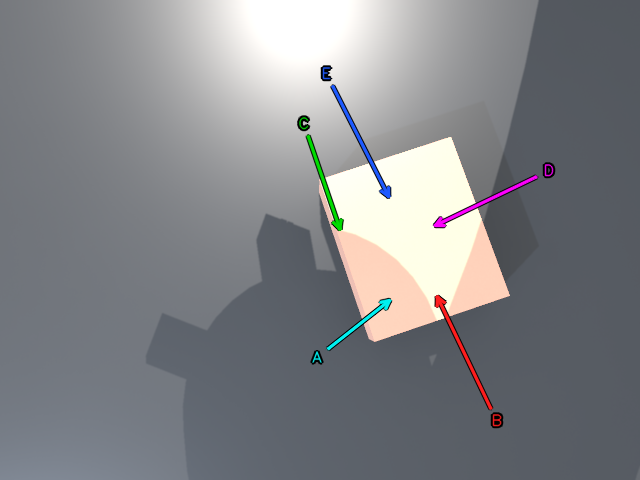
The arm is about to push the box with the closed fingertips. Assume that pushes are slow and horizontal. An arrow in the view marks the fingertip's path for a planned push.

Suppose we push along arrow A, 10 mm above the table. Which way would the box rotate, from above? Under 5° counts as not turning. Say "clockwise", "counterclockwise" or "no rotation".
counterclockwise
